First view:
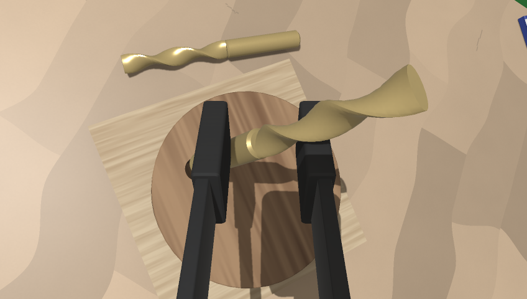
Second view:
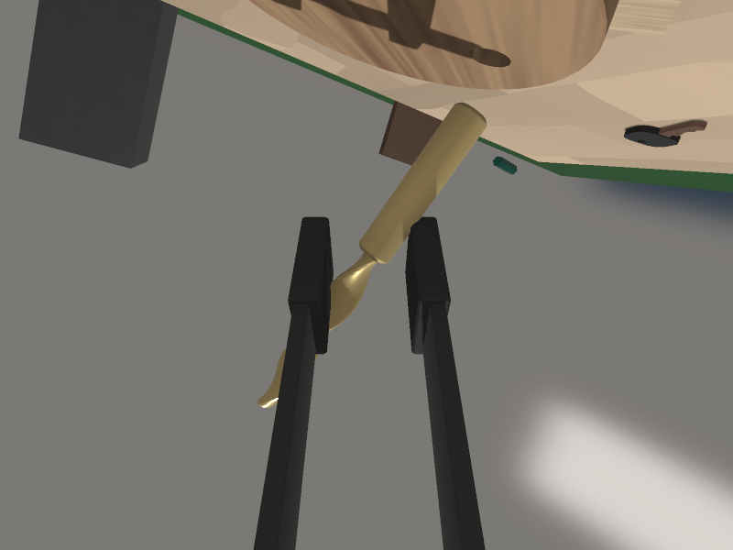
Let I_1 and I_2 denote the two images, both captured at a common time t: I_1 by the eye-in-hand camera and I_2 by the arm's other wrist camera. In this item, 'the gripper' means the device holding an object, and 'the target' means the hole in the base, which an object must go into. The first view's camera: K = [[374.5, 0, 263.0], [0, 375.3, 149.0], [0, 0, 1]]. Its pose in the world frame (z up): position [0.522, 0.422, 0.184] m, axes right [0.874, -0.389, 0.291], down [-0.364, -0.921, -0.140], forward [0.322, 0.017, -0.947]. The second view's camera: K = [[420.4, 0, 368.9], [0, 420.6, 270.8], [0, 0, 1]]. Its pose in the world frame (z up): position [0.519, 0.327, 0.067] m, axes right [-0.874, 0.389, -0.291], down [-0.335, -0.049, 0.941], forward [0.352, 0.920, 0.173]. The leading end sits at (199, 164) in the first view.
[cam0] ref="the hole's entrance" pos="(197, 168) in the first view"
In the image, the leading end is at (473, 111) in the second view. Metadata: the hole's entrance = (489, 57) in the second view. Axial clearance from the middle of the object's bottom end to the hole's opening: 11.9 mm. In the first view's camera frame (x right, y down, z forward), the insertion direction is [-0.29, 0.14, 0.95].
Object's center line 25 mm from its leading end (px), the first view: (233, 152)
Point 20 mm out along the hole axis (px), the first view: (203, 163)
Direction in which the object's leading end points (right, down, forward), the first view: [-0.57, 0.18, 0.80]
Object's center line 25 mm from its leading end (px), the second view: (409, 201)
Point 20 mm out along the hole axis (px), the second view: (460, 146)
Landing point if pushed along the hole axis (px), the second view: (490, 59)
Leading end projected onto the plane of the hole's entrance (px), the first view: (196, 167)

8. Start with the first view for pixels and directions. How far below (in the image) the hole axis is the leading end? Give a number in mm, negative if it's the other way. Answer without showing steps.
-0.5

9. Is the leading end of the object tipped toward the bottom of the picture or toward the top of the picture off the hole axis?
Down

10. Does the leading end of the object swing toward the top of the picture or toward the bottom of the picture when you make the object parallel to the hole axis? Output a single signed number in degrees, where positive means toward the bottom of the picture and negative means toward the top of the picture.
-4

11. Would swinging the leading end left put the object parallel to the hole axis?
No

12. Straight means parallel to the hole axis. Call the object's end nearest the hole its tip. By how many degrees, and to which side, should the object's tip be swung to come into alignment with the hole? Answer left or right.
18 degrees, right
